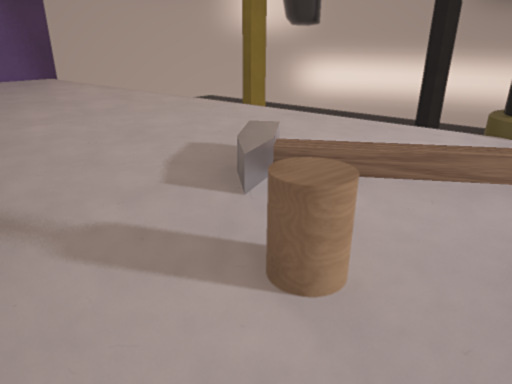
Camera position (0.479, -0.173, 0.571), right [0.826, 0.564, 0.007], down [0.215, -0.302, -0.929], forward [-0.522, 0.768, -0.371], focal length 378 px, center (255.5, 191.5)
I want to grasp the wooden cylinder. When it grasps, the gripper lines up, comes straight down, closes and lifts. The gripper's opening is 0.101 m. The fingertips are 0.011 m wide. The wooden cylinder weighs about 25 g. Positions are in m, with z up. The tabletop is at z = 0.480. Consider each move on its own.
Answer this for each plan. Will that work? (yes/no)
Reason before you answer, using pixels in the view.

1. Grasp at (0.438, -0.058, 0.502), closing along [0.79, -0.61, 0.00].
Open fingertips: (288, 197) and (448, 350)
Their height above the table: 0.022 m
Way in: clear.
The fingers overlap it by 0.024 m from their tips.
Width at the pads: 0.033 m
Once gripped, the pads press on it head-on.
Weight: about 25 g
Center of mass: (309, 223), 0.004 m horizontally from the middle of where it's gripped
The pads can hold that.
Answer: yes

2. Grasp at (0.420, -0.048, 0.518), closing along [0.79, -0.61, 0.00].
Open fingertips: (267, 153) and (391, 251)
Their height above the table: 0.038 m
Way in: clear.
The fingers overlap it by 0.008 m from their tips.
Width at the pads: 0.033 m
Once gripped, the pads press on it head-on.
Weight: about 25 g
Center of mass: (309, 223), 0.001 m horizontally from the middle of where it's gripped
The pads can hold that.
Answer: yes

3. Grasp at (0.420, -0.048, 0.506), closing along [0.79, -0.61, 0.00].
Open fingertips: (267, 175) and (386, 287)
Their height above the table: 0.026 m
Way in: clear.
The fingers overlap it by 0.019 m from their tips.
Width at the pads: 0.033 m
Once gripped, the pads press on it head-on.
Weight: about 25 g
Center of mass: (309, 223), 0.000 m horizontally from the middle of where it's gripped
The pads can hold that.
Answer: yes
